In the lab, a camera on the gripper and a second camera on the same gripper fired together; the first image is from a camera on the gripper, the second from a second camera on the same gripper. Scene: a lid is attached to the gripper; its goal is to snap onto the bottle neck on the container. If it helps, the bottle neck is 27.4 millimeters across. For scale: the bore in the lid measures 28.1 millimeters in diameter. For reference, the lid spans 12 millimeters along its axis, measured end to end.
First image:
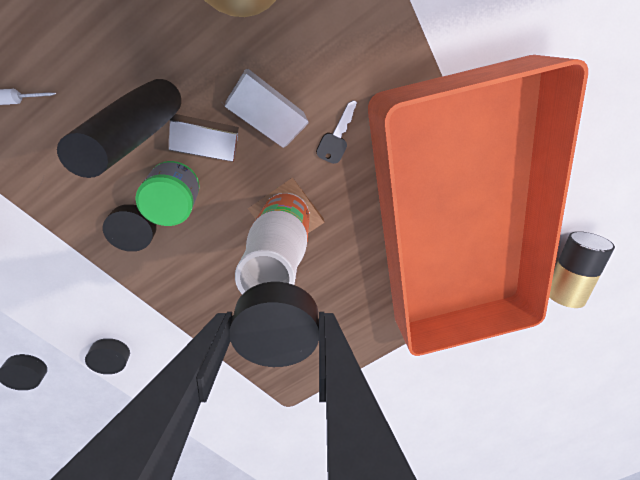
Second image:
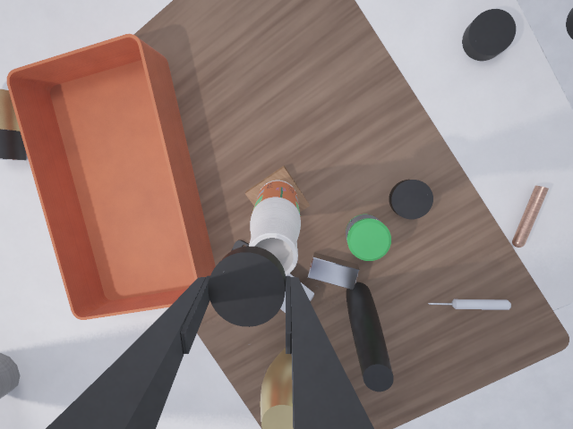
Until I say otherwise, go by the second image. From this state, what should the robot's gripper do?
Tilt the lid's rear end 4° right and 11° away from the camera, pivoting on its leading end. Move the lid 8.8 mm right and 0.8 mm away from the camera. Then push it straight on.
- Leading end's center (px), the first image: (276, 314)
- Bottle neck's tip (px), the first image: (264, 278)
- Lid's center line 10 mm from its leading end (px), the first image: (275, 333)
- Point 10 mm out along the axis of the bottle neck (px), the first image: (261, 288)
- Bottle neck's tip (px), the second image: (272, 257)
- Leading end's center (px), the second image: (250, 280)
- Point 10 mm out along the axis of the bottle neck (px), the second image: (271, 266)
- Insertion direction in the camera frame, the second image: [0.00, -0.32, 0.95]
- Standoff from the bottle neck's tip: 27.4 mm
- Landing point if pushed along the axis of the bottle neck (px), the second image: (256, 253)
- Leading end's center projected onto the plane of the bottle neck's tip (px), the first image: (283, 283)
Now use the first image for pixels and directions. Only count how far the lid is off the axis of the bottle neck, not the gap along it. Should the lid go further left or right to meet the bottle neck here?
left
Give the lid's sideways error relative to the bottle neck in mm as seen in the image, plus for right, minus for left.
+8.8 mm
